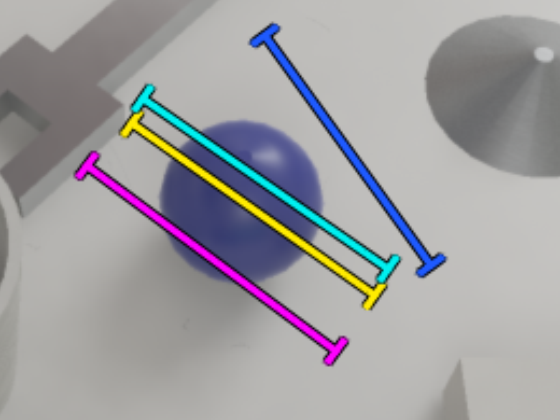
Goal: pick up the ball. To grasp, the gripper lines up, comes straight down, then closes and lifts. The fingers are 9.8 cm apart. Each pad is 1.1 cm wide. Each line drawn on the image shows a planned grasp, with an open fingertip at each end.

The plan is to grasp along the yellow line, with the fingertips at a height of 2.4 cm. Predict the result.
It's held firmly, and lifts cleanly.
